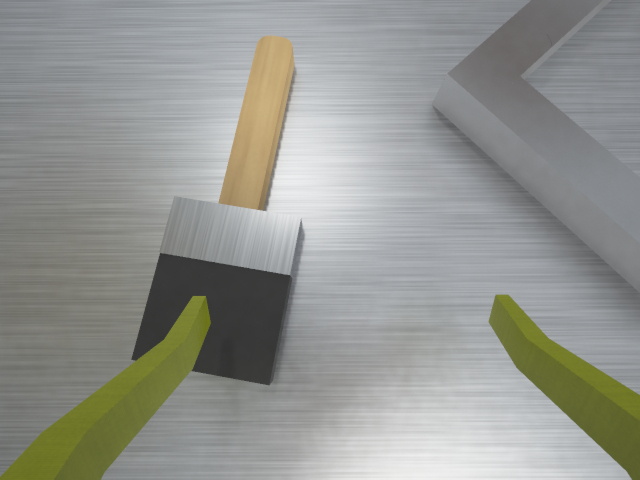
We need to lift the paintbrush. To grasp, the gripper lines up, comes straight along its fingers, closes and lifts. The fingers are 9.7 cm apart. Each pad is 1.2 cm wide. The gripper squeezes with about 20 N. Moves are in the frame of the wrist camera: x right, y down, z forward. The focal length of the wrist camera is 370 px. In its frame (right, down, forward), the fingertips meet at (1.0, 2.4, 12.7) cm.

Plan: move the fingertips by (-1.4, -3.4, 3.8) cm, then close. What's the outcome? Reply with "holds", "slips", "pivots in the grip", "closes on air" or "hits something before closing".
hits something before closing
